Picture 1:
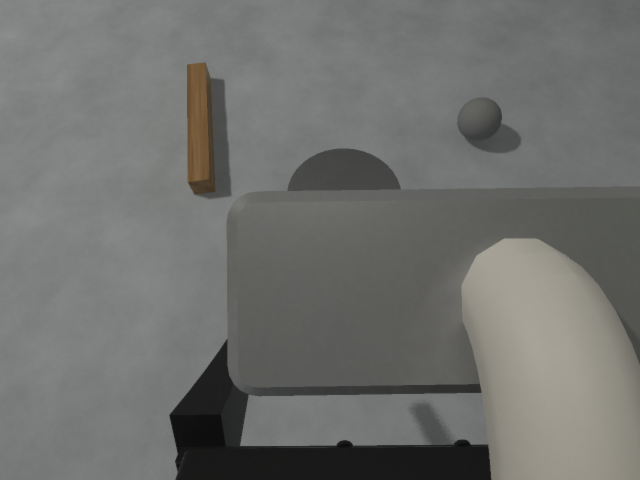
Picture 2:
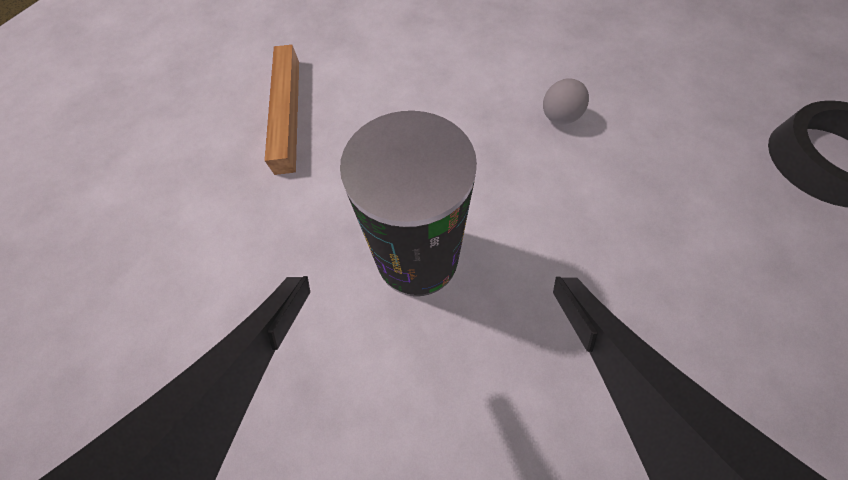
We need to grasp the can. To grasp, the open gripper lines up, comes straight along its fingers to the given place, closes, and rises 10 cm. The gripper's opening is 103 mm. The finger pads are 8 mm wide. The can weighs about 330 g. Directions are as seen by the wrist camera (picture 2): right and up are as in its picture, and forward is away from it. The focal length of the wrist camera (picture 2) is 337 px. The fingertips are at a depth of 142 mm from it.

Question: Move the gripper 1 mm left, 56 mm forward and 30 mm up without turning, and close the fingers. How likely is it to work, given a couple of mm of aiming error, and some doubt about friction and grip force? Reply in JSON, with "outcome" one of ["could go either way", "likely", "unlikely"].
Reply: {"outcome": "likely"}
